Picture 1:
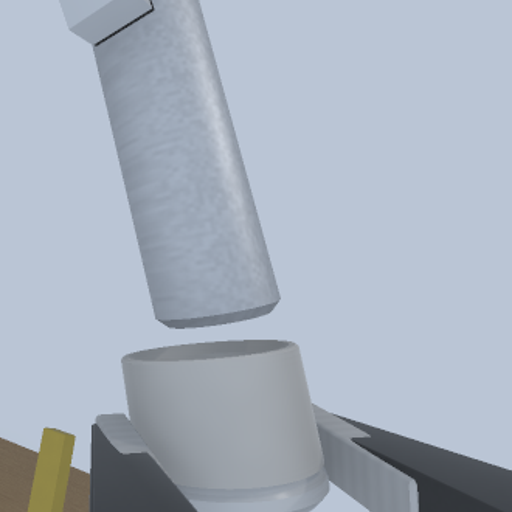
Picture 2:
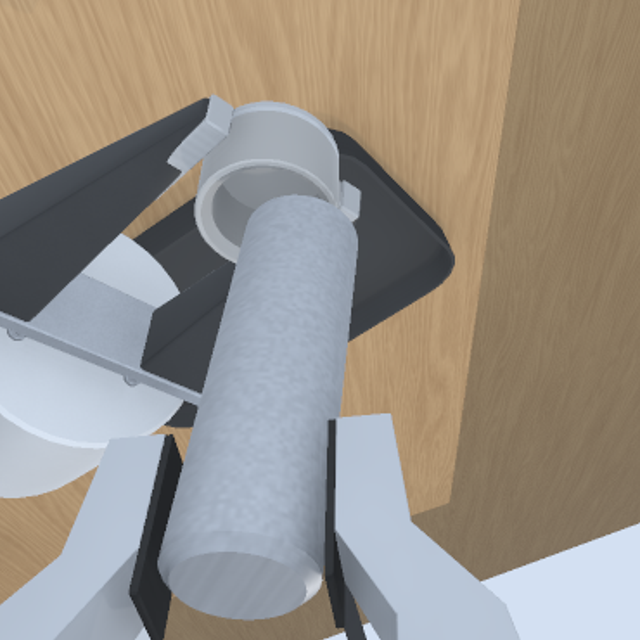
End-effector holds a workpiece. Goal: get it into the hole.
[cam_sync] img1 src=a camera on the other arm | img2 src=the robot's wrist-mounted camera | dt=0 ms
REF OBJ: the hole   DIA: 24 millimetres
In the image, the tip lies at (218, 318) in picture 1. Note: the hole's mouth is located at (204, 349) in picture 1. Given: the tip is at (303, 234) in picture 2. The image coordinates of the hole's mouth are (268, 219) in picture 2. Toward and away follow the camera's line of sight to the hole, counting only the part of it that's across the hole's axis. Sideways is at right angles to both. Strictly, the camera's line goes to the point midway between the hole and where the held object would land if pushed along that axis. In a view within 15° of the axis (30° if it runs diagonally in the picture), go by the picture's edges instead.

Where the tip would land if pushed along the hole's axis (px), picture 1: (223, 344)
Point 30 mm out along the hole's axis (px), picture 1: (175, 192)
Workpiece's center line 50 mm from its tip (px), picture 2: (269, 419)
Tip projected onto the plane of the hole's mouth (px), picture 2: (303, 219)

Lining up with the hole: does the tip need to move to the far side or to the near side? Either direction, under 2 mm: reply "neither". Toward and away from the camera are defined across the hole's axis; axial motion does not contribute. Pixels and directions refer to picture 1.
Near side
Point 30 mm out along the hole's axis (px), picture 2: (259, 318)

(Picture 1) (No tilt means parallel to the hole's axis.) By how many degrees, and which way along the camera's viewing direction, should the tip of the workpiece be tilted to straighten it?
4° toward the camera

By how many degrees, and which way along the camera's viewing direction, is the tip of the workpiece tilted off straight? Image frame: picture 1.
4° away from the camera

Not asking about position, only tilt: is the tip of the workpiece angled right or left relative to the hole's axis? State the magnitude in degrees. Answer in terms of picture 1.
Right, 3°

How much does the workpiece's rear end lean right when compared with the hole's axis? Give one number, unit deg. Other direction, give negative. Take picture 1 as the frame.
-3
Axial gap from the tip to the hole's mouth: 5.0 mm

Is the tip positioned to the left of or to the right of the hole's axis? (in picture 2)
Right

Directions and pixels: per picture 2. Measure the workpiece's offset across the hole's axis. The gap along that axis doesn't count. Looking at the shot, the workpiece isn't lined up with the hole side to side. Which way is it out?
Right
